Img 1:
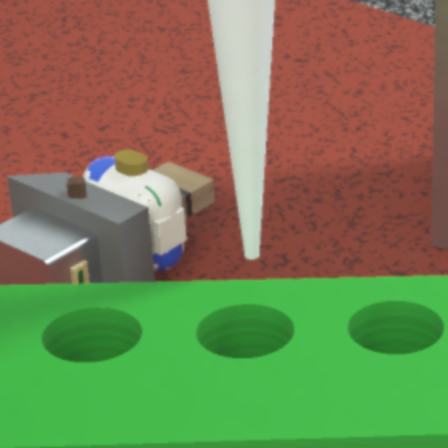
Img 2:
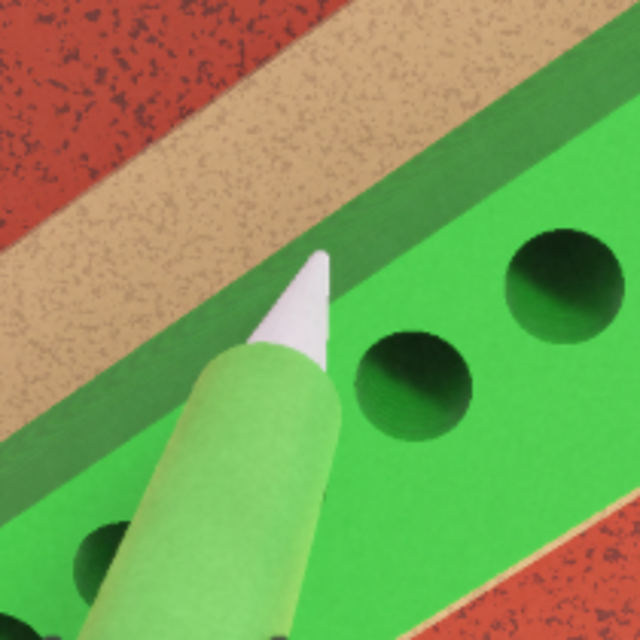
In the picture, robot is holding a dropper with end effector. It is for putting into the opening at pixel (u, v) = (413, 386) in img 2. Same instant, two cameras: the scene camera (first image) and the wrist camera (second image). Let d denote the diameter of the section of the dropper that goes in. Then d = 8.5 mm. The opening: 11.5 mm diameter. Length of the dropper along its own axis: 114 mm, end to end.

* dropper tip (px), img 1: x=252, y=255
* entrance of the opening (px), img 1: x=245, y=330
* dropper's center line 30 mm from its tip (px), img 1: x=242, y=33
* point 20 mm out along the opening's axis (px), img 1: x=236, y=181
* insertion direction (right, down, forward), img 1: [-0.04, 0.83, 0.56]
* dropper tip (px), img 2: x=320, y=259
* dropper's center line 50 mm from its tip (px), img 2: x=250, y=458
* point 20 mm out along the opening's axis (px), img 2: x=398, y=464
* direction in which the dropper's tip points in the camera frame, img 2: [-0.01, -0.40, 0.92]
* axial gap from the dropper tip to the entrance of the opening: 0.9 mm
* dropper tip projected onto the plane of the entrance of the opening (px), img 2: x=321, y=256
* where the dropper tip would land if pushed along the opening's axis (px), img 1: x=252, y=262
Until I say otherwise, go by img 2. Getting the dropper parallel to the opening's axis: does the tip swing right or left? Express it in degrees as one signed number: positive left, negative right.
-1
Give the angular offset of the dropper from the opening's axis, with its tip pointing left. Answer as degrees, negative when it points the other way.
1
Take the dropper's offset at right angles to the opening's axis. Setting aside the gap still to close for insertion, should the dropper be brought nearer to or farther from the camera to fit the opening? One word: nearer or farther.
farther
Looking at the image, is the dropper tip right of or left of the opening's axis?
left
